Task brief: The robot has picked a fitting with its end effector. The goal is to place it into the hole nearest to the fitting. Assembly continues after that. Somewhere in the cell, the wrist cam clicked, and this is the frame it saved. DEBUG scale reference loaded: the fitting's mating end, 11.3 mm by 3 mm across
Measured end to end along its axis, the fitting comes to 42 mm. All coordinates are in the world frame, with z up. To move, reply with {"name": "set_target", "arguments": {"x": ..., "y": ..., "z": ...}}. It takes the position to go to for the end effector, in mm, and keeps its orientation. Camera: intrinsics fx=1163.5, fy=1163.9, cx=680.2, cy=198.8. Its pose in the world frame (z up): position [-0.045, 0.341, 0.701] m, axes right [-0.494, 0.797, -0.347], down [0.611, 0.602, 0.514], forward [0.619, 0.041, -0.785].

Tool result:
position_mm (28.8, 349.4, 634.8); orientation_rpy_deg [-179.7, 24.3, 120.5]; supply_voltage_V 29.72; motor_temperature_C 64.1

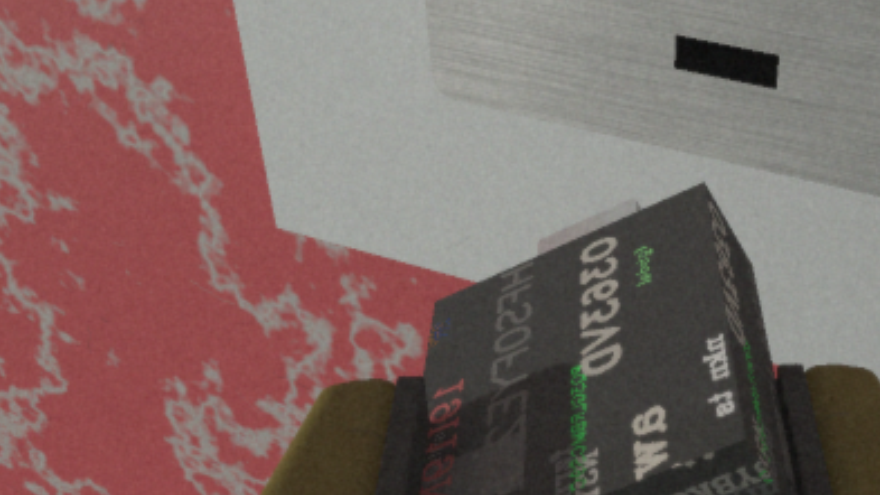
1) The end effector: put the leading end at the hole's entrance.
{"name": "set_target", "arguments": {"x": 20.7, "y": 350.0, "z": 606.4}}
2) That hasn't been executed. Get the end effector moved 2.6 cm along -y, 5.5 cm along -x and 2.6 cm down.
{"name": "set_target", "arguments": {"x": -26.2, "y": 323.4, "z": 608.8}}
